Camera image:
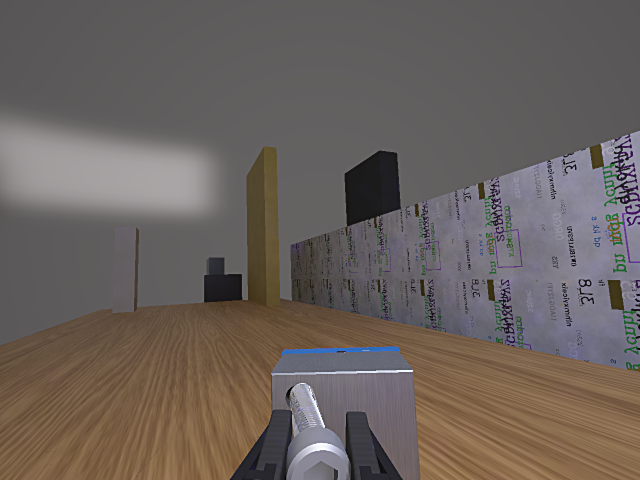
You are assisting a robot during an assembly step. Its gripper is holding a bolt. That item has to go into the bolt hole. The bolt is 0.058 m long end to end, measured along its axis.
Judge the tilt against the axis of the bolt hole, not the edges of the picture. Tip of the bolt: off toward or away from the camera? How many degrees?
Away, 5°

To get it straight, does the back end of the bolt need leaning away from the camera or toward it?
Away from the camera

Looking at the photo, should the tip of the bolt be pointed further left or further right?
It should be pointed further right.

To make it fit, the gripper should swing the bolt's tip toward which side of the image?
Right

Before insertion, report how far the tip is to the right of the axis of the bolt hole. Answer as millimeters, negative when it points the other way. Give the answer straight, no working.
1.4

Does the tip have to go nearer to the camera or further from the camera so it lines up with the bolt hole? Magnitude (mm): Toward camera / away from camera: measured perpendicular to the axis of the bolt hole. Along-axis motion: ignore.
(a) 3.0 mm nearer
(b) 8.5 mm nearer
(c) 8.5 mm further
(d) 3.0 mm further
c

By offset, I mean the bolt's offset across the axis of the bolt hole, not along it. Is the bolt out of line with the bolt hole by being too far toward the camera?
Yes
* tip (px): [301, 395]
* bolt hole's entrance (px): [297, 397]
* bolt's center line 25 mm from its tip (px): [307, 421]
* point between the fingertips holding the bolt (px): [318, 439]
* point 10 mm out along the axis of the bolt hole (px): [294, 406]
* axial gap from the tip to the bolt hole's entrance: 18.5 mm
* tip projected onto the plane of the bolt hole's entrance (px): [306, 380]
